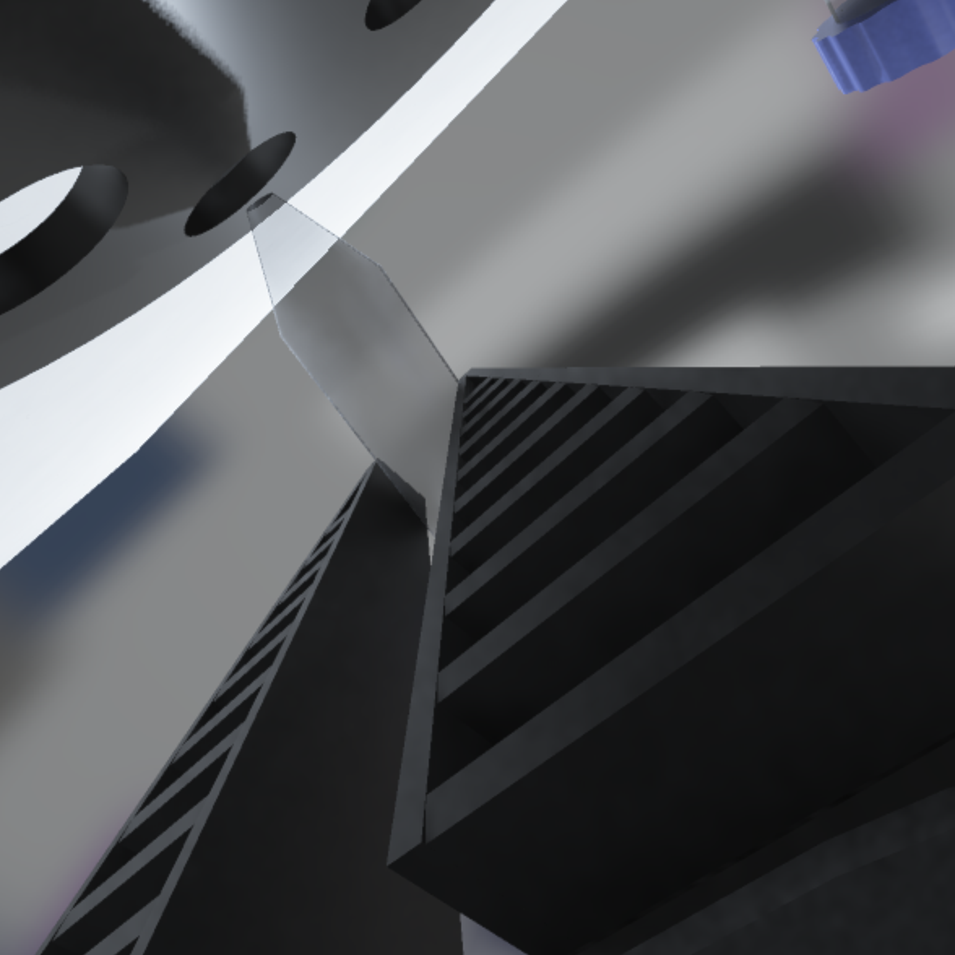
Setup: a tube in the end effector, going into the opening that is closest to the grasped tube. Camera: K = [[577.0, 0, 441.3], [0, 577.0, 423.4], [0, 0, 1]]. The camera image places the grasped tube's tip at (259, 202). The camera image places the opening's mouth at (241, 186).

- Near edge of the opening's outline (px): (227, 170)
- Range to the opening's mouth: 11.6 cm
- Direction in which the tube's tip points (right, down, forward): [-0.55, -0.78, -0.29]
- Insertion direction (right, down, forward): [-0.65, -0.71, -0.27]
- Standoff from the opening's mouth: 3 mm
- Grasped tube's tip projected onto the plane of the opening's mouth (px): (246, 187)
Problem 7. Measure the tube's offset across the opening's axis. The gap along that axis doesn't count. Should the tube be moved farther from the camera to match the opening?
No
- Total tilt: 7 degrees
